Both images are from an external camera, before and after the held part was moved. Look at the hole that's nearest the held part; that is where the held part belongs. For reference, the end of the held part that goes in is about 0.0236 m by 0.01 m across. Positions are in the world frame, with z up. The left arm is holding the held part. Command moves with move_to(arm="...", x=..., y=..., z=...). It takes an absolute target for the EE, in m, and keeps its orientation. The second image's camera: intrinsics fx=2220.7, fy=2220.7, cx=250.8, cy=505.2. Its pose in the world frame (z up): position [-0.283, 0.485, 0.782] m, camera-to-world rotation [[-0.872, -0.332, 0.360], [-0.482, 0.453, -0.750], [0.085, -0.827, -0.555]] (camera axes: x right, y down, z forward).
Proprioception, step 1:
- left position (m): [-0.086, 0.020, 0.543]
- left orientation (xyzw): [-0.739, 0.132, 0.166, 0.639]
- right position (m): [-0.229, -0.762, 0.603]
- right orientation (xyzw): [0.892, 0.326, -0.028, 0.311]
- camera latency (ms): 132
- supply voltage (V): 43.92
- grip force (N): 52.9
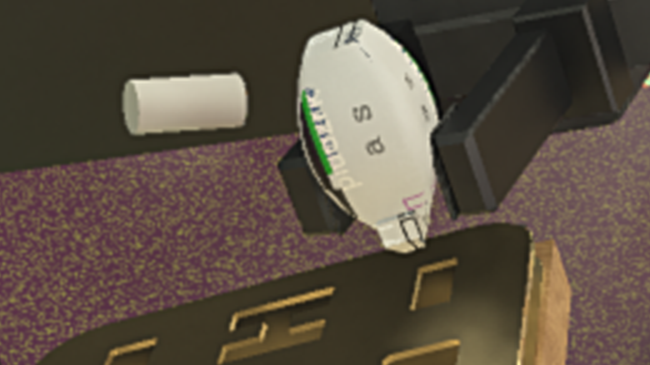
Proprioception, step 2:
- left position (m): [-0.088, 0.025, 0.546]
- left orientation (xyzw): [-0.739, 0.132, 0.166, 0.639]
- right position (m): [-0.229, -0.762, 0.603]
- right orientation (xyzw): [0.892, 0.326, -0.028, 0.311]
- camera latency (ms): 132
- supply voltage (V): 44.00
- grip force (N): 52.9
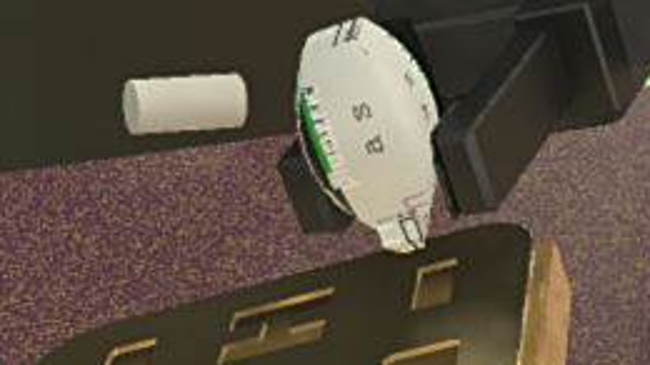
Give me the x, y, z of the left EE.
[-0.088, 0.025, 0.546]
